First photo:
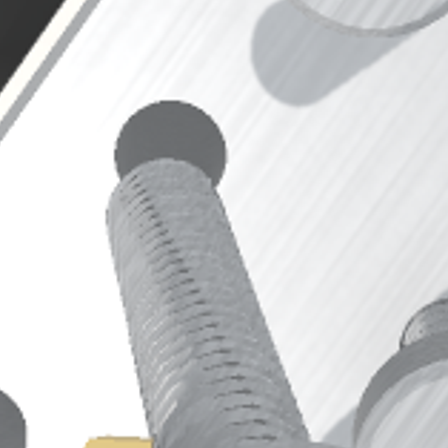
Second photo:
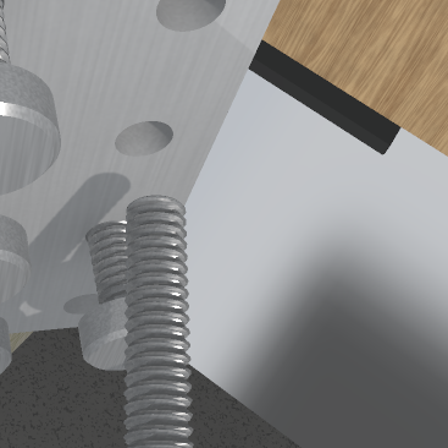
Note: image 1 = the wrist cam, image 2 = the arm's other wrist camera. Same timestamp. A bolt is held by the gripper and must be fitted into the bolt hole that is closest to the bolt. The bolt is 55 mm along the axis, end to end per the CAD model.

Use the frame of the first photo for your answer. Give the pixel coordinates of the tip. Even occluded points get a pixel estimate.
[163, 212]
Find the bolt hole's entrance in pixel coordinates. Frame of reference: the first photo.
[170, 155]
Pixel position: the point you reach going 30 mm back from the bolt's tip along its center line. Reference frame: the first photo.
[220, 411]
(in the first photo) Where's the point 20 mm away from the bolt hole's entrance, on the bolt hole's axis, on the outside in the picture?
[141, 250]
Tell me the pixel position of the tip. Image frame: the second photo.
[155, 208]
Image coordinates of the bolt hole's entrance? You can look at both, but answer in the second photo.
[144, 139]
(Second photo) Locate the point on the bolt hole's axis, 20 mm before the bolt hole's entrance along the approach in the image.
[175, 267]
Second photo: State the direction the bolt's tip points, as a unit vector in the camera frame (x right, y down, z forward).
[0.00, -0.84, 0.54]
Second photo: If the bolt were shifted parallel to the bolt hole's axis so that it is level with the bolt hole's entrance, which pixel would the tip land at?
[139, 139]
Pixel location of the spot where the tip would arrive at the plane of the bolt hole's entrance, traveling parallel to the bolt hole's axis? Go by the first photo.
[178, 162]
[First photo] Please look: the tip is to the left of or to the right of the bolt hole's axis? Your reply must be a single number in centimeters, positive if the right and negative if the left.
+0.1
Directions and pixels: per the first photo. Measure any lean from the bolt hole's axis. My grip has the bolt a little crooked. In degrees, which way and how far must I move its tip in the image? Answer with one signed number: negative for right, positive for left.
-11°
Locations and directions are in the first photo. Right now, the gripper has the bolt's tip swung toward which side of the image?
Left
